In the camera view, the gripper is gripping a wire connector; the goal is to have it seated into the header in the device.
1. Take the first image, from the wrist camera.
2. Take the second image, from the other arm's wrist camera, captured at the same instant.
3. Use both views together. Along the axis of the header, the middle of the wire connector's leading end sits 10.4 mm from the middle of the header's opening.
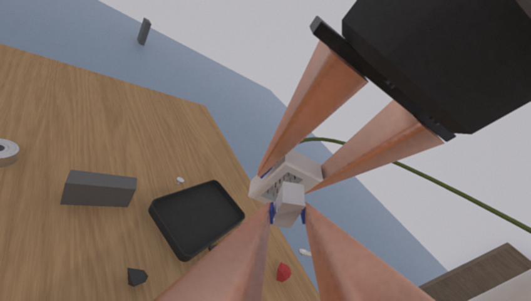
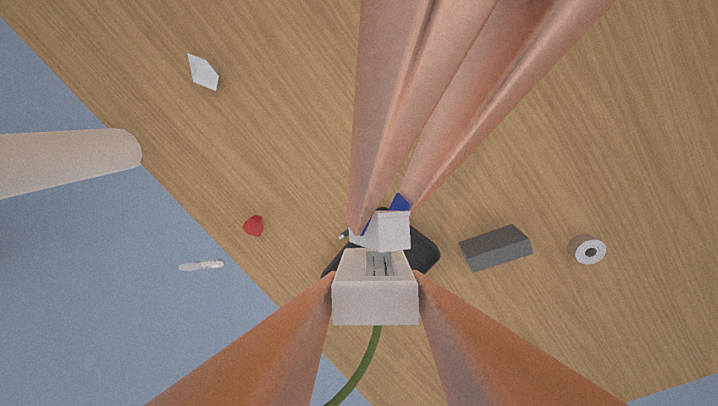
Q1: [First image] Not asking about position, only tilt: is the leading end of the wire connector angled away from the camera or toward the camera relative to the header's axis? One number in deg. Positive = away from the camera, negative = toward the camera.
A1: -5

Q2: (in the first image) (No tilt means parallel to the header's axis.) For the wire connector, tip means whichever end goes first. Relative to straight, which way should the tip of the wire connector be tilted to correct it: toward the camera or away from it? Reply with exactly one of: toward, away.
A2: away

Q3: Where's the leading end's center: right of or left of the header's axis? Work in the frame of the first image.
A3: Right

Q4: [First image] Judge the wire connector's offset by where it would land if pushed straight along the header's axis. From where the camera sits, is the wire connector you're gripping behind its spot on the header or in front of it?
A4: In front

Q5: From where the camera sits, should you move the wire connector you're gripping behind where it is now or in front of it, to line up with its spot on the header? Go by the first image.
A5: Behind

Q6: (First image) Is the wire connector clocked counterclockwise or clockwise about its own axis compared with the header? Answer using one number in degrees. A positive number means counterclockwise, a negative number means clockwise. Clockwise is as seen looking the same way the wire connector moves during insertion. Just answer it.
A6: 23

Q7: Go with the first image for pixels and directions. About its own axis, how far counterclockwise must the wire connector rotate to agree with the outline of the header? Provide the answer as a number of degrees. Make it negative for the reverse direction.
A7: -23

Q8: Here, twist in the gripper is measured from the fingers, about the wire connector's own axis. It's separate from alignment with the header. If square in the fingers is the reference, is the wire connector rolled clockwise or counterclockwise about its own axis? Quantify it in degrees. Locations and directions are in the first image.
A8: Clockwise, 14°

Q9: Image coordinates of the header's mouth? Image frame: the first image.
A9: [280, 188]

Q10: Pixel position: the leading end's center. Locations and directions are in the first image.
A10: [287, 196]

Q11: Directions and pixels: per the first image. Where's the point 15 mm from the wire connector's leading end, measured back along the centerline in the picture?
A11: [286, 215]

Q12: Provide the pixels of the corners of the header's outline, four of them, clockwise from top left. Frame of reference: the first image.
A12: [260, 195], [287, 171], [303, 179], [274, 201]

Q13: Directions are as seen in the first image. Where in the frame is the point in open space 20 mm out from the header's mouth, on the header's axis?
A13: [280, 210]

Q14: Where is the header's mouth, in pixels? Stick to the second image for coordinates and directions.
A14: [379, 261]

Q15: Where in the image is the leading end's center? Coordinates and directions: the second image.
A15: [376, 245]

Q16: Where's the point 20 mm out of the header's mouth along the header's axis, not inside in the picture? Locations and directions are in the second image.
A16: [378, 223]

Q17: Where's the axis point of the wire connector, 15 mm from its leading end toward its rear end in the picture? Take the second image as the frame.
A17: [374, 214]

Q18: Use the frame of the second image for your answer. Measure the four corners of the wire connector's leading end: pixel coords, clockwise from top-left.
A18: [349, 241], [373, 239], [410, 249], [379, 253]

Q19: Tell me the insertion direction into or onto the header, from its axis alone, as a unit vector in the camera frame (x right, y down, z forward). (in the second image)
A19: [0.03, 1.00, 0.09]

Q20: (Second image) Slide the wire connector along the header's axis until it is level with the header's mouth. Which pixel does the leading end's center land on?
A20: [376, 265]

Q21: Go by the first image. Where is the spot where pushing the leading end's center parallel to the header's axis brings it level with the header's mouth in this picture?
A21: [287, 185]
